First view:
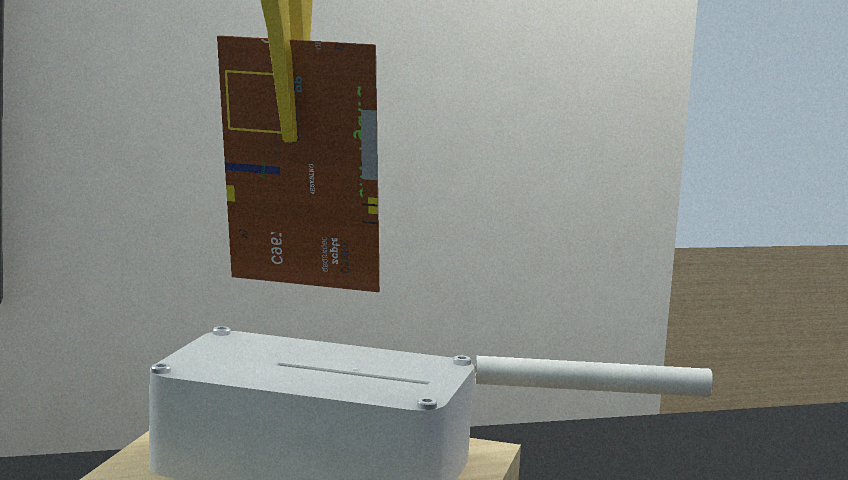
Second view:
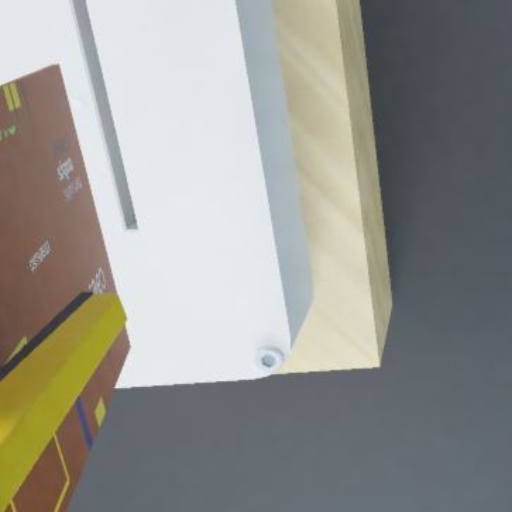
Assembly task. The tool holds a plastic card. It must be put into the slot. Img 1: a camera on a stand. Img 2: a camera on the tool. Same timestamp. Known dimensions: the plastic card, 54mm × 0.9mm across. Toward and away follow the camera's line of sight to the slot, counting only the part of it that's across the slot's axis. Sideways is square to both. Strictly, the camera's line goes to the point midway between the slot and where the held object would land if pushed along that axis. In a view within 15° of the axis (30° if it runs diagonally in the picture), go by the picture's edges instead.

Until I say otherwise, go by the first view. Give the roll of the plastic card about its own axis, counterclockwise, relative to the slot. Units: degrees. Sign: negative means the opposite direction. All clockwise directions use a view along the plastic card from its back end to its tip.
0.0

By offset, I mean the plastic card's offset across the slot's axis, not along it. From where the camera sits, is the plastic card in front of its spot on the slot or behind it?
in front

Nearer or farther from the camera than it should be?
nearer

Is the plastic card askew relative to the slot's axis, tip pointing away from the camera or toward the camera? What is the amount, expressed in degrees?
10.0° away

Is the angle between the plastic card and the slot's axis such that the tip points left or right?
right

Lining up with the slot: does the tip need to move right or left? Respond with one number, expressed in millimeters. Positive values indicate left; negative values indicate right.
-18

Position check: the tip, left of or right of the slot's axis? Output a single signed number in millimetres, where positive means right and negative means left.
-18
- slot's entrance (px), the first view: (351, 373)
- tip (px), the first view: (304, 284)
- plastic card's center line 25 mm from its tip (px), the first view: (302, 217)
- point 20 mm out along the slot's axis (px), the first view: (354, 318)
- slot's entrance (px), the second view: (102, 103)
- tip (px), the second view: (95, 215)
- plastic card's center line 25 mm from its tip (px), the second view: (65, 254)
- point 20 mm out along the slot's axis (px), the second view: (61, 116)
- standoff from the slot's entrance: 32 mm
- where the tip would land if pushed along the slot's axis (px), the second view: (152, 178)
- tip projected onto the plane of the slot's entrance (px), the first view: (301, 372)

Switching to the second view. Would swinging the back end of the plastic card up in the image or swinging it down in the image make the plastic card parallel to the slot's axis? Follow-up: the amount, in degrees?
4.7° up
